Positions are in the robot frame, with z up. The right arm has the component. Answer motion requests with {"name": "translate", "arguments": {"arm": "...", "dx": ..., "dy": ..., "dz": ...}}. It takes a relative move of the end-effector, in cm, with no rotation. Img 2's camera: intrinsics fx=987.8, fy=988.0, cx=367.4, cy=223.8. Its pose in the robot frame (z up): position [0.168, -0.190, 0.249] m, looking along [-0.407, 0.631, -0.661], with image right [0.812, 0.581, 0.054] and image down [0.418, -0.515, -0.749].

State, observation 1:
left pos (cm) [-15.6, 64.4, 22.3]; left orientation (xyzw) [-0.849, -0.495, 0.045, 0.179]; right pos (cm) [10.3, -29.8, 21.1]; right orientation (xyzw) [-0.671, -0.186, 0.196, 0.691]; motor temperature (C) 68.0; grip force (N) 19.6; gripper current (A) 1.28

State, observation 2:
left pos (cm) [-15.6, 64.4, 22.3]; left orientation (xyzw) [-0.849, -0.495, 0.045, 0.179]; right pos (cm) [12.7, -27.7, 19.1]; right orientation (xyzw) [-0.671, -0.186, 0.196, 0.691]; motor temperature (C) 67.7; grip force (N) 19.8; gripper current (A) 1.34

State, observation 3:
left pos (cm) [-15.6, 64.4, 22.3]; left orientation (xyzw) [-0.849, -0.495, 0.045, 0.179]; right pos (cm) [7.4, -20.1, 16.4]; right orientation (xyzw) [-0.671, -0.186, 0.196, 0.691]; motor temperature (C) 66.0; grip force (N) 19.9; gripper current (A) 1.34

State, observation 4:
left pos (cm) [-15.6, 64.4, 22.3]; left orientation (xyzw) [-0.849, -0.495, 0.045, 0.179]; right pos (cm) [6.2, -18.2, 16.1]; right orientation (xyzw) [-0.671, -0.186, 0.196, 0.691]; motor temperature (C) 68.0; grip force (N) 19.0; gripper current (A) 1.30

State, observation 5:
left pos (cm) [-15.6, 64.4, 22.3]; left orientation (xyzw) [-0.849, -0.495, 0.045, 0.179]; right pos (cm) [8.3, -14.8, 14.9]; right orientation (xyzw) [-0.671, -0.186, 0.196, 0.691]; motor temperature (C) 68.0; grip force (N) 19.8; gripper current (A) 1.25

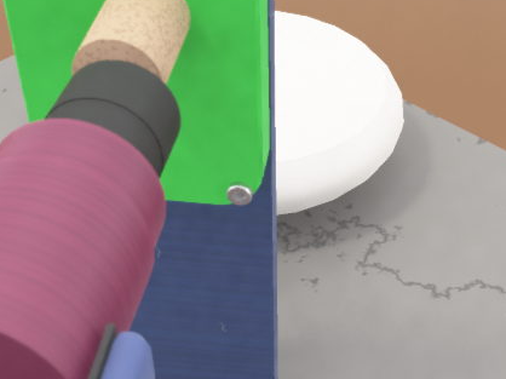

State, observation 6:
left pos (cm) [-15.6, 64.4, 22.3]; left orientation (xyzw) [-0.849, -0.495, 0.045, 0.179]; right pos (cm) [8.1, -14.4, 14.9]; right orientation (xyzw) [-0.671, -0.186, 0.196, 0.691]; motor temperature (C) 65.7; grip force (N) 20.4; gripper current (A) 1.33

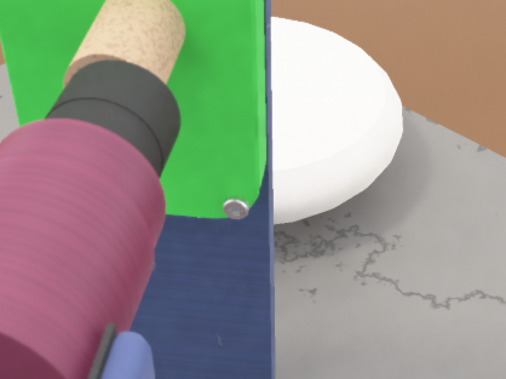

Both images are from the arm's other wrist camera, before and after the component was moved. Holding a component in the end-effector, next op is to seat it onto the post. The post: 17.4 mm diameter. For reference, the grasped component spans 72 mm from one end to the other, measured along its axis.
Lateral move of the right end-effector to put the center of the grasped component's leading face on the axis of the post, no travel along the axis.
{"name": "translate", "arguments": {"arm": "right", "dx": -0.3, "dy": -0.2, "dz": 0.0}}
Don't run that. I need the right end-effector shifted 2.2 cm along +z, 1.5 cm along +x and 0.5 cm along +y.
{"name": "translate", "arguments": {"arm": "right", "dx": 1.5, "dy": 0.5, "dz": 2.2}}
